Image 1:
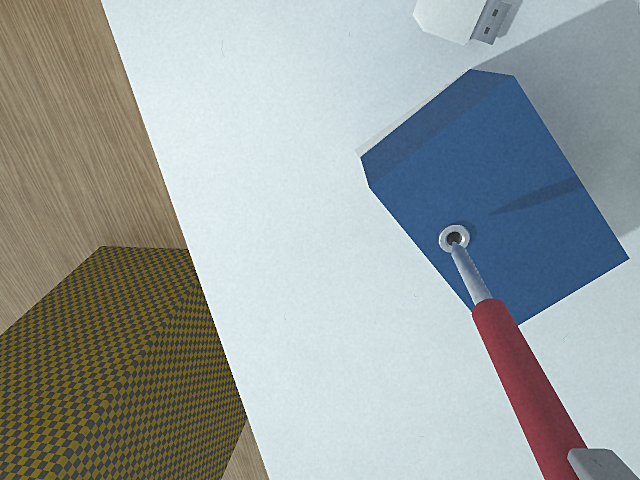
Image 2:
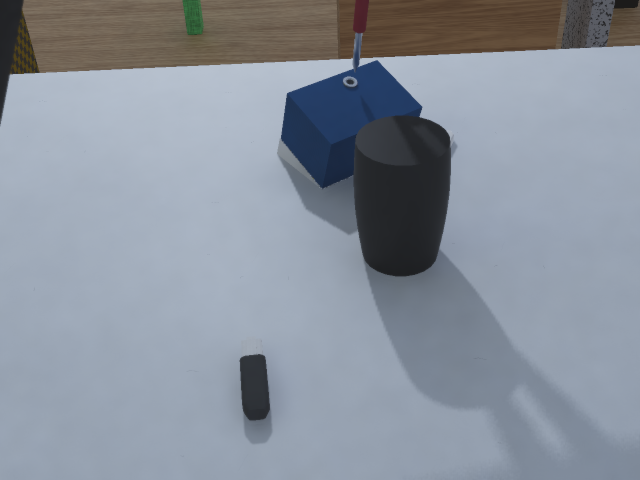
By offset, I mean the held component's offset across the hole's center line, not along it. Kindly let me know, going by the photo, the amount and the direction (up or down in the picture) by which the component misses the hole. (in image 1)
Up, 2 mm

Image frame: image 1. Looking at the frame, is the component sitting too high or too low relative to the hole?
Too high

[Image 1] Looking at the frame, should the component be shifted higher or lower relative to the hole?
Lower

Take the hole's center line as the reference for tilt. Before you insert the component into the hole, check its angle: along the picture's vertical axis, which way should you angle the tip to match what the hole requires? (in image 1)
Down

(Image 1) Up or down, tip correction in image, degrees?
Down 5°

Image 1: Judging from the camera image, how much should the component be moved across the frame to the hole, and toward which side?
2 mm toward the right

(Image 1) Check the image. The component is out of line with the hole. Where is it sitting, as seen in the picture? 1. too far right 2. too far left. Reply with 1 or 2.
2

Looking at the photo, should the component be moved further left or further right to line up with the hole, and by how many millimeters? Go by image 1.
Further right, 2 mm
